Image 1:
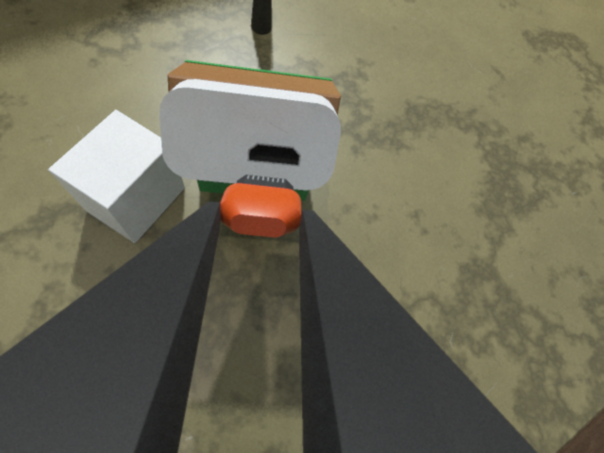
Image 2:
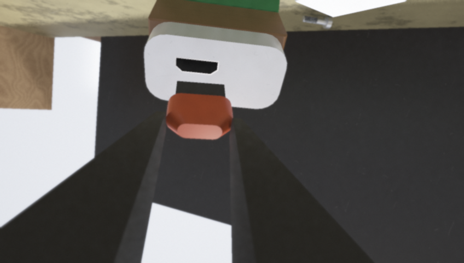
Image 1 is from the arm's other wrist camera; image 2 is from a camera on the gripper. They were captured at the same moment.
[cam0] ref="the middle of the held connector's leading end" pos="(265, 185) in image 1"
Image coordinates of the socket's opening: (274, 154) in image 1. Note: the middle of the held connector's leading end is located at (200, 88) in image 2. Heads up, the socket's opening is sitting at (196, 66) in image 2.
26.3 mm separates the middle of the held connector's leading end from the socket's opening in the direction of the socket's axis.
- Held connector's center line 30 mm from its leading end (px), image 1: (258, 224)
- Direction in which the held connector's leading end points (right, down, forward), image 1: [-0.01, -0.52, 0.85]
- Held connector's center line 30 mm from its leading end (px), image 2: (199, 130)
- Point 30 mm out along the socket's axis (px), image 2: (193, 97)
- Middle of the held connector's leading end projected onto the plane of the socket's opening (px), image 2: (202, 62)
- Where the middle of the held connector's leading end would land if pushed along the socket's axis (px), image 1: (267, 159)
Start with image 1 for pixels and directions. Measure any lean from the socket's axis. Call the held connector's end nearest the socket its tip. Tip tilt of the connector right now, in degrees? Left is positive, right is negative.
-2.4°
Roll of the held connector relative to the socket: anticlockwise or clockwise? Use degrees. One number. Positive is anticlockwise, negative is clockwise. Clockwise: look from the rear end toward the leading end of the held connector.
0.1
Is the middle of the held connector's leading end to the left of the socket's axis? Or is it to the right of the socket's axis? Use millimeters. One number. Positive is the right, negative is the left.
-3.2
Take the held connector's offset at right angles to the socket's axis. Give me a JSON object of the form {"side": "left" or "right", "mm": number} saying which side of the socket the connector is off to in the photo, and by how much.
{"side": "left", "mm": 3.2}
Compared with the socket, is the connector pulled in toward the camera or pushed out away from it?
Pushed out
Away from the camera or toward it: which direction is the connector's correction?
Toward the camera.
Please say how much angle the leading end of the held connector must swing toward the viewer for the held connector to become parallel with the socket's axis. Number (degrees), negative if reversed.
0.1
